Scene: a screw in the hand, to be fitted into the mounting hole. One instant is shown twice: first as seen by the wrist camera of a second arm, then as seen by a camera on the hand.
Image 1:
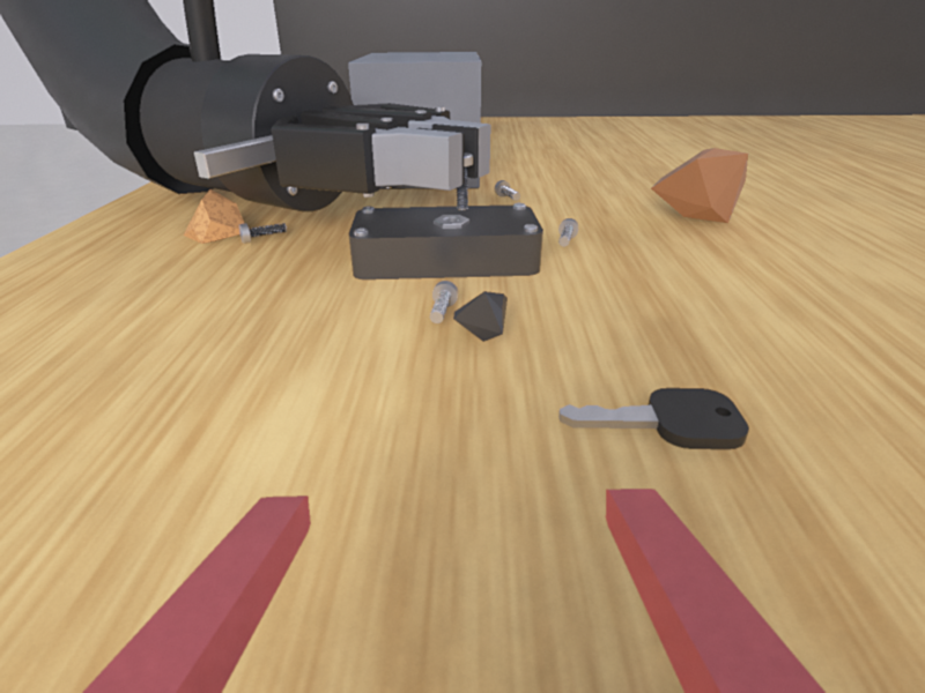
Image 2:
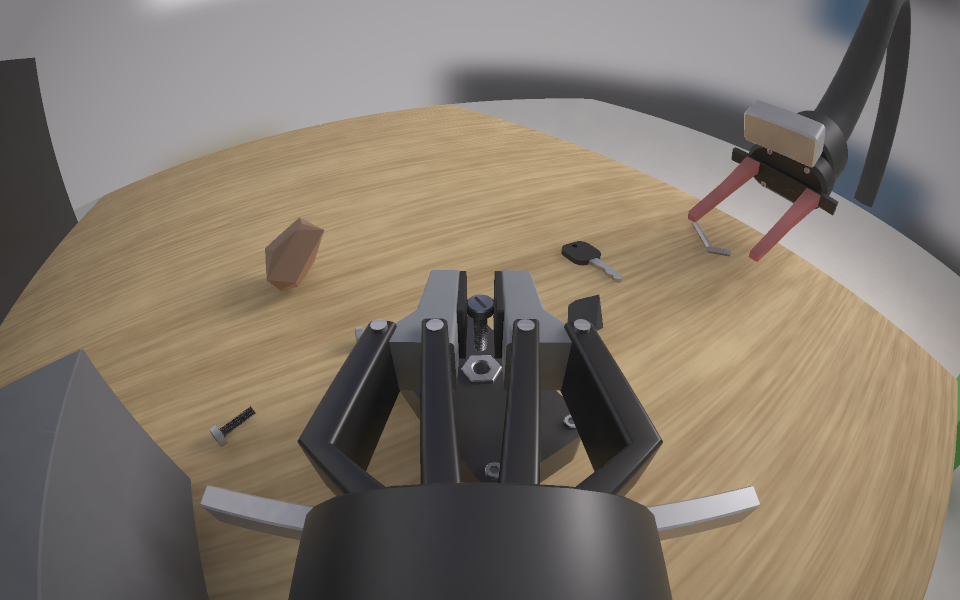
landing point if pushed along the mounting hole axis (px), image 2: (480, 356)
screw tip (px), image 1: (462, 208)
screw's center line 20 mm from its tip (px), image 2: (480, 305)
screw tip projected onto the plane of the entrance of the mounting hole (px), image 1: (462, 220)
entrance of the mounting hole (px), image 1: (451, 219)
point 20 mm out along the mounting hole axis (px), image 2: (481, 326)
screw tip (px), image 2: (480, 346)
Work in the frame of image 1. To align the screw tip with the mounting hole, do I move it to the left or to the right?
left
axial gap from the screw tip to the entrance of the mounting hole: 5 mm
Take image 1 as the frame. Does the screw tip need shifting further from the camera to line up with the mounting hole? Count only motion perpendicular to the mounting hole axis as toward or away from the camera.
yes
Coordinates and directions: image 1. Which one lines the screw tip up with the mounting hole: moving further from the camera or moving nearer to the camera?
further
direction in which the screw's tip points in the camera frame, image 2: [0.00, 0.76, 0.65]
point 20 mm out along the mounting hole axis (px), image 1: (451, 171)
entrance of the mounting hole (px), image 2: (481, 367)
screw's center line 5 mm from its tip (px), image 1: (462, 196)
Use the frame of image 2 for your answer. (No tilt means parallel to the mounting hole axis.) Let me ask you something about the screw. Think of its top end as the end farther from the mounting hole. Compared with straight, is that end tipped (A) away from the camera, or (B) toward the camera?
B
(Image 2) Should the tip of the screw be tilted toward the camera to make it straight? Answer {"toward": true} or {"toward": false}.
{"toward": true}
